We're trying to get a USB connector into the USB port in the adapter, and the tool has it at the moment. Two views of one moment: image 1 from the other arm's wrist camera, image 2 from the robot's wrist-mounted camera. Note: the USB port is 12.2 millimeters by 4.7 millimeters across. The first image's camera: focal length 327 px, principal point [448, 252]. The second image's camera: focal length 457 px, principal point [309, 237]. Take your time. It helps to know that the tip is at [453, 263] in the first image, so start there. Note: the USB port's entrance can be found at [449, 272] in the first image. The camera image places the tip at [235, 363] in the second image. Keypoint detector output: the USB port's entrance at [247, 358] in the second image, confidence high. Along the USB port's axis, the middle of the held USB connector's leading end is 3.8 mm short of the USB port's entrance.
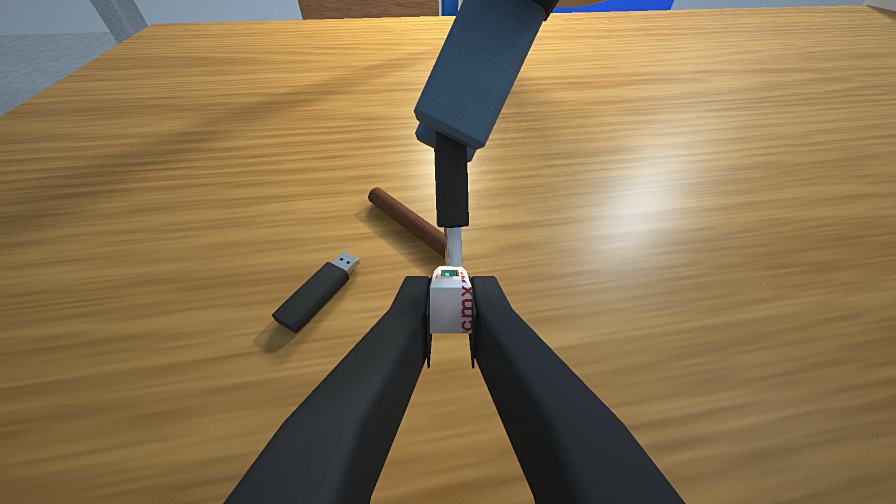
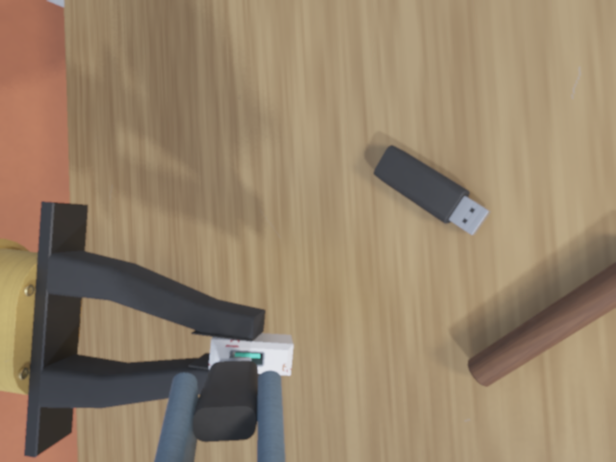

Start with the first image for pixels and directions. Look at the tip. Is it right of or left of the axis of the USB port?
right

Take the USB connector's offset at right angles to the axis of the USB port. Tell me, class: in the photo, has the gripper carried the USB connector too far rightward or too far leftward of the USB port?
It has carried it too far rightward.

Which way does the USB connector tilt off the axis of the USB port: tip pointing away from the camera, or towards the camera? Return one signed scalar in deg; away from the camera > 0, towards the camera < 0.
0

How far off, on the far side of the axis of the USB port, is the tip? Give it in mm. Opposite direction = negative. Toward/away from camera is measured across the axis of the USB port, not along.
-4.0

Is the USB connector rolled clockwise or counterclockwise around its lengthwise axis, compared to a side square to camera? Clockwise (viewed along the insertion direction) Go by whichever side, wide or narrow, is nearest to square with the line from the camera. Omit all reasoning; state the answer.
counterclockwise

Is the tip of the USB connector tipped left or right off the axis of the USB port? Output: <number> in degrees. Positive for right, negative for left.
+2

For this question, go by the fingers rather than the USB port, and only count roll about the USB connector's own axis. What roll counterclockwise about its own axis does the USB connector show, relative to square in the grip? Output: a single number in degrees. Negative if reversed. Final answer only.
0
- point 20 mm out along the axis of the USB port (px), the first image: [449, 213]
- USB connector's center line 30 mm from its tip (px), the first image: [450, 169]
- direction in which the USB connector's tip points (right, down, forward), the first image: [0.03, 0.99, 0.10]
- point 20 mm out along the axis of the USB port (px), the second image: [245, 376]
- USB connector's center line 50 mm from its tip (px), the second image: [225, 418]
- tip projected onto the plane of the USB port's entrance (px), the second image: [236, 360]
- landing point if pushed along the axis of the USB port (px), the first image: [453, 274]
